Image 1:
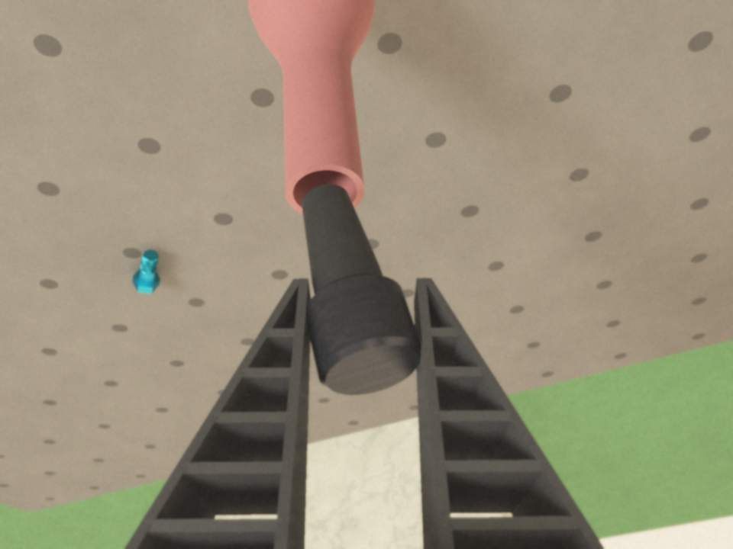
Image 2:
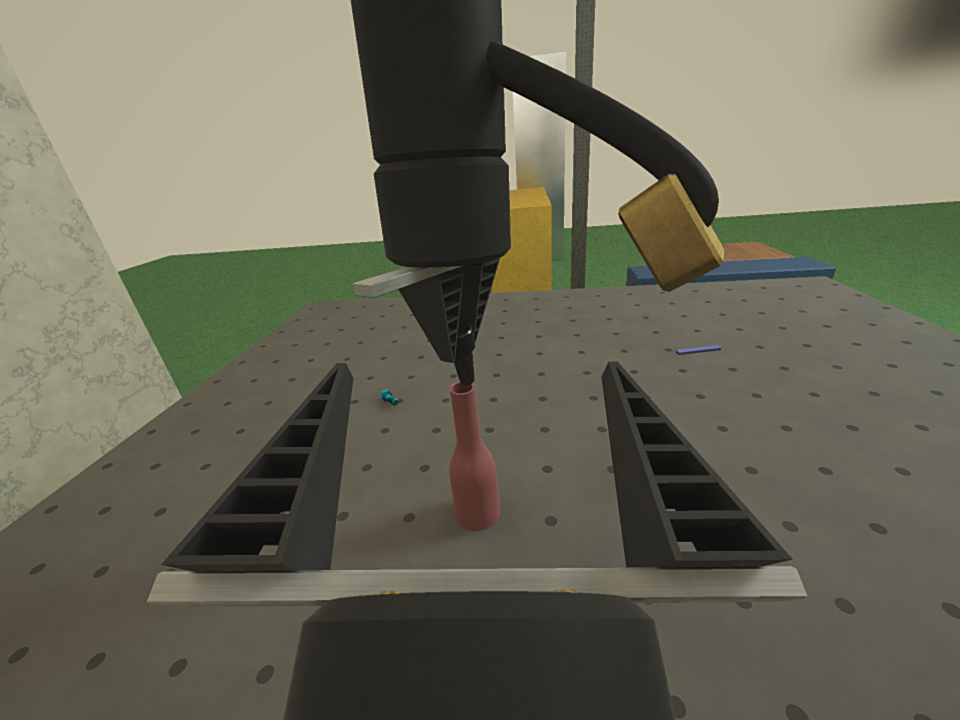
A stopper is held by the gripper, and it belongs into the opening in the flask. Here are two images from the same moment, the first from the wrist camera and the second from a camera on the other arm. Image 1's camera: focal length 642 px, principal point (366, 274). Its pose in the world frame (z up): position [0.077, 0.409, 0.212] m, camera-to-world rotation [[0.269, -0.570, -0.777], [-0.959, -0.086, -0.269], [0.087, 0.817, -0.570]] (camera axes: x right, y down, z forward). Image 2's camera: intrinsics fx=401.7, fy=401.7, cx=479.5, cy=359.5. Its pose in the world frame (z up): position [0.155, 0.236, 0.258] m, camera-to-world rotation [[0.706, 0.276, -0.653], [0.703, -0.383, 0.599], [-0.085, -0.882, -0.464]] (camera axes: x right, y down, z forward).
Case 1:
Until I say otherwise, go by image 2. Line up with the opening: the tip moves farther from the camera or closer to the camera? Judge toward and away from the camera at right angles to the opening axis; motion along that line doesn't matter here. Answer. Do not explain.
farther

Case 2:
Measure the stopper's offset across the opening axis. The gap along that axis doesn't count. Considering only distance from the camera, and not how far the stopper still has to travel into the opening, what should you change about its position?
Move it farther from the camera

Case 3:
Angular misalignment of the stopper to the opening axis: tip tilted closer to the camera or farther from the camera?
farther

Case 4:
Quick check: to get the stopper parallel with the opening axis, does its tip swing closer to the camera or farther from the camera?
closer

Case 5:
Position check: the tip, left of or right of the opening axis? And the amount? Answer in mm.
right, 3.8 mm

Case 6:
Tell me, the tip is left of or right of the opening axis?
right
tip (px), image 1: (325, 201)
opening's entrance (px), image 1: (325, 192)
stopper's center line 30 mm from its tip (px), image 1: (359, 322)
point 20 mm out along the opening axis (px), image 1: (330, 267)
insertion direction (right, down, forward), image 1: [-0.09, -0.82, 0.57]
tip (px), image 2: (467, 380)
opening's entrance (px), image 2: (462, 387)
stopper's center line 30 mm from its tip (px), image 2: (459, 342)
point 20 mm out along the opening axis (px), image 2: (459, 361)
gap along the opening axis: 6.6 mm
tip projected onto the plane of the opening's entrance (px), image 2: (468, 388)
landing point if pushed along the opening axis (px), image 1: (323, 178)

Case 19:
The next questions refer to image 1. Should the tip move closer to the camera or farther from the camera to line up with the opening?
farther
